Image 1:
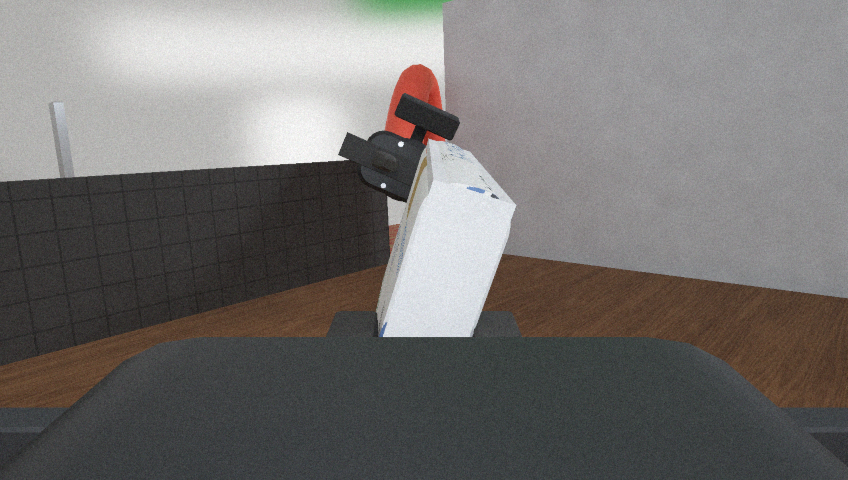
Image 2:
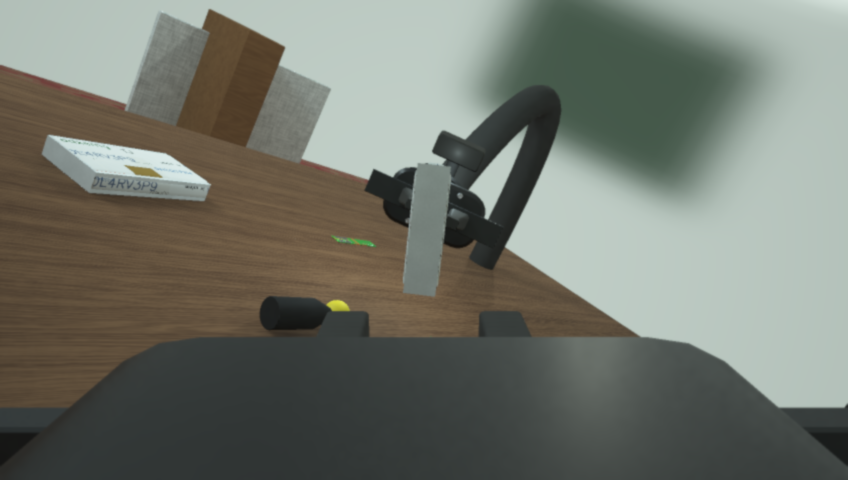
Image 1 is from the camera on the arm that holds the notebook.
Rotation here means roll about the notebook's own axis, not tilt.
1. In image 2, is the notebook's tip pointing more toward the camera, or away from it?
Toward

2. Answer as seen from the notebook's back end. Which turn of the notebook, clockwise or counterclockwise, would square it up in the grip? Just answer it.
Counterclockwise

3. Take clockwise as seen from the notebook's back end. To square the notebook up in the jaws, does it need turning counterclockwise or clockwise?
Counterclockwise

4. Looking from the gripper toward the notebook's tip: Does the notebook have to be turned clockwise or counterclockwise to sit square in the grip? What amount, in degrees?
Counterclockwise, 17°

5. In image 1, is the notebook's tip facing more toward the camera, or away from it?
Away
